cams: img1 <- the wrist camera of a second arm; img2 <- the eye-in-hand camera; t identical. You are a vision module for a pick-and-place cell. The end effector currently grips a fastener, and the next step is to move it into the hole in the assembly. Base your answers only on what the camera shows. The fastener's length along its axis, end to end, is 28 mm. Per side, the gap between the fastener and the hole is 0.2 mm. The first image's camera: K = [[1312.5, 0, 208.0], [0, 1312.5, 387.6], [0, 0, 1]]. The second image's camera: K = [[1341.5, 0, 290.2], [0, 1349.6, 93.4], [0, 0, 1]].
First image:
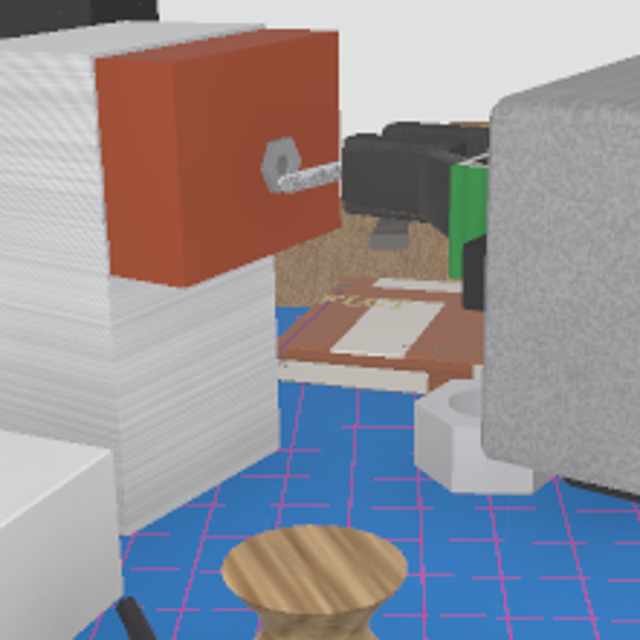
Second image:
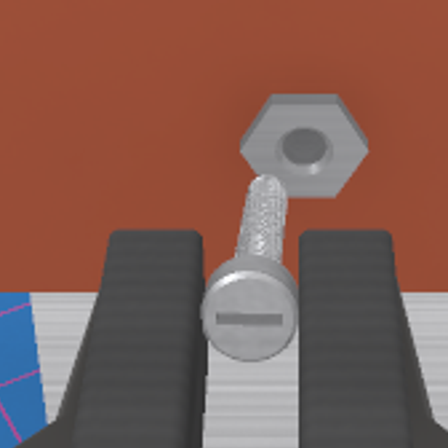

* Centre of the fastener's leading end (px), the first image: (284, 184)
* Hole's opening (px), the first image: (284, 165)
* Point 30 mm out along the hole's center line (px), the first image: (406, 177)
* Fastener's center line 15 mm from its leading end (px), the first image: (339, 170)
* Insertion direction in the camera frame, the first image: [-0.78, -0.18, 0.60]
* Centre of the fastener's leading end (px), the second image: (267, 193)
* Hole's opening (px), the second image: (304, 151)
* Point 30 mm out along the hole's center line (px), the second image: (307, 370)
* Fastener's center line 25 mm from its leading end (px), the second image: (252, 300)
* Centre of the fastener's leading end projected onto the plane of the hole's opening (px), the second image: (267, 178)
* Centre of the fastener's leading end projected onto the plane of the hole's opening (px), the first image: (275, 183)
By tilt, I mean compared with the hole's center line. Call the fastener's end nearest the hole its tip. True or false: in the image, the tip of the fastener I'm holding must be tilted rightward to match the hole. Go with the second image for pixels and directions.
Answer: False
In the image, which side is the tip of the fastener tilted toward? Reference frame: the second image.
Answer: Right
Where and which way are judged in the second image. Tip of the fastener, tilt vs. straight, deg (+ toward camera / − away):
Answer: -17°
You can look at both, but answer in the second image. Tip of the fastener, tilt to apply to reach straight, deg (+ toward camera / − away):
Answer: 17°
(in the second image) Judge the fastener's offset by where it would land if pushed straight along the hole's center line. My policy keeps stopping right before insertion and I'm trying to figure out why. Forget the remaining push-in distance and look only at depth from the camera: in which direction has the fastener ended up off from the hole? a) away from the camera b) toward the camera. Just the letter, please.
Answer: a
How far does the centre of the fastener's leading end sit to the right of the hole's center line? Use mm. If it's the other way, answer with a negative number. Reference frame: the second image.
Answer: -3.6
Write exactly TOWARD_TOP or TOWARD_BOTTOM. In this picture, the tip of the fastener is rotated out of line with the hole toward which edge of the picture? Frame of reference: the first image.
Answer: TOWARD_BOTTOM
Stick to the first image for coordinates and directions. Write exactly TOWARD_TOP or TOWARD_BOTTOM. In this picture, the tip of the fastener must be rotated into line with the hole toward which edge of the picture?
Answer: TOWARD_TOP
